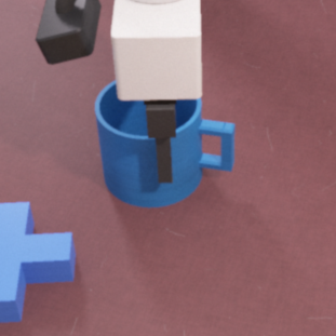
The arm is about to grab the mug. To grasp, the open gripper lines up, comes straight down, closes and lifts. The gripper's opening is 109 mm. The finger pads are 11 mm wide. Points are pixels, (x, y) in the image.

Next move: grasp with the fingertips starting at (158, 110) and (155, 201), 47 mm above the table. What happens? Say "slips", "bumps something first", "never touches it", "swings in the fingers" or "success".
success
